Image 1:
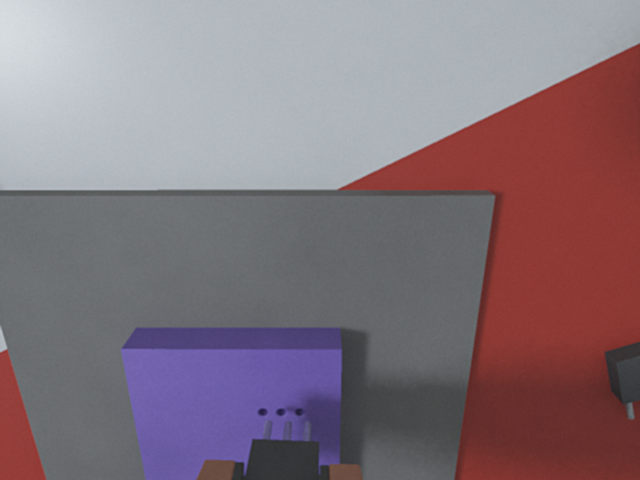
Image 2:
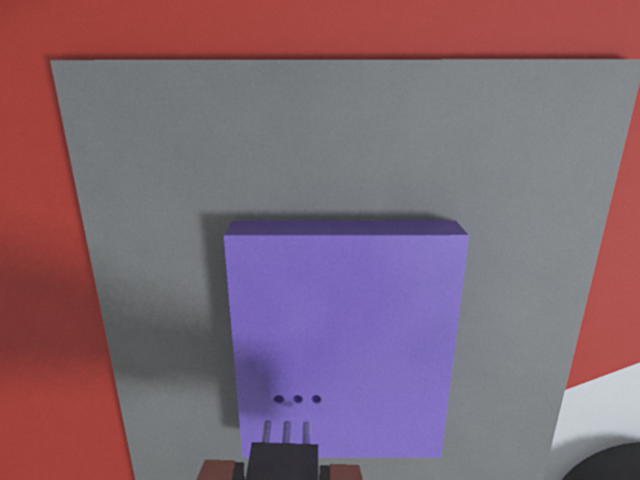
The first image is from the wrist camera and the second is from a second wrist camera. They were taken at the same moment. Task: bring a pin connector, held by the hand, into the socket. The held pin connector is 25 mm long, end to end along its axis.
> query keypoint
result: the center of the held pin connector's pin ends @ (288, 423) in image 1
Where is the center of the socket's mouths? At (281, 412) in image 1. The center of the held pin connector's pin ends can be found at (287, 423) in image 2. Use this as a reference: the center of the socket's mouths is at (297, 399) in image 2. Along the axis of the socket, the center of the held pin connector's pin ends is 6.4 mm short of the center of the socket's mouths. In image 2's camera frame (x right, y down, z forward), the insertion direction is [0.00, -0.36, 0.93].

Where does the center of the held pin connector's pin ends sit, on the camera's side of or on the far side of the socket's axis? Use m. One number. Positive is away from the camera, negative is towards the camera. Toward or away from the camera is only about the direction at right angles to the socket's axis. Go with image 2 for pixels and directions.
0.0024
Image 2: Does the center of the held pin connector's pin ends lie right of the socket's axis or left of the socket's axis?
left
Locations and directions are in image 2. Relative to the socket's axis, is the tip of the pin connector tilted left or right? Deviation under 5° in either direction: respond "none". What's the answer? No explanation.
none
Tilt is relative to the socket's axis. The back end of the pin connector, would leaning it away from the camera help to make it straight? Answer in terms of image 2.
No
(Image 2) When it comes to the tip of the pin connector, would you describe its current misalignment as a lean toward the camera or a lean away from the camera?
Toward
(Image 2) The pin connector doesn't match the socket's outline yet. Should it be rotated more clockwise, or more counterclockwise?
It should be rotated more counterclockwise.
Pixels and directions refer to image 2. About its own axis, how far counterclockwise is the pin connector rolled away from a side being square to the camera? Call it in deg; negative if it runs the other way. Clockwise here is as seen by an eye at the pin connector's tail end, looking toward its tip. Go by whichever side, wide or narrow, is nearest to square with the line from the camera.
3
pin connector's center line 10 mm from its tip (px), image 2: (284, 455)
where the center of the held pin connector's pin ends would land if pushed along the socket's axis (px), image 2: (288, 406)
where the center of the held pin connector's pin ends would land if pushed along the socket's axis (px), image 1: (289, 406)
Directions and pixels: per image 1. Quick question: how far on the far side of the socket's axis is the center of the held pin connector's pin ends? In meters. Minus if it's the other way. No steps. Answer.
-0.0025
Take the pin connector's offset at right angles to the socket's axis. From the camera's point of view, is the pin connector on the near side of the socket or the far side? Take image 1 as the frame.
The near side.
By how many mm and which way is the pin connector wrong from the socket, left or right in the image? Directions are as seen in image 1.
2.1 mm right
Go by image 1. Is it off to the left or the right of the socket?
right
